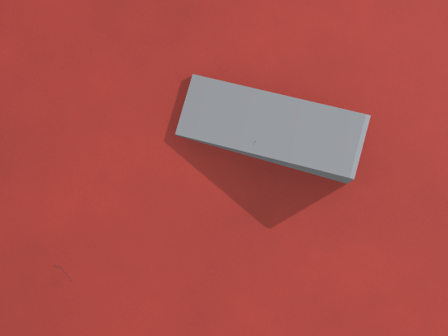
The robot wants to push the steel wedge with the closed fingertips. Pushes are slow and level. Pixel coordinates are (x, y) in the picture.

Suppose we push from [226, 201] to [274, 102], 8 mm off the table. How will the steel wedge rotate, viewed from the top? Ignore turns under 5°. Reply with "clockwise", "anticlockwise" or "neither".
clockwise
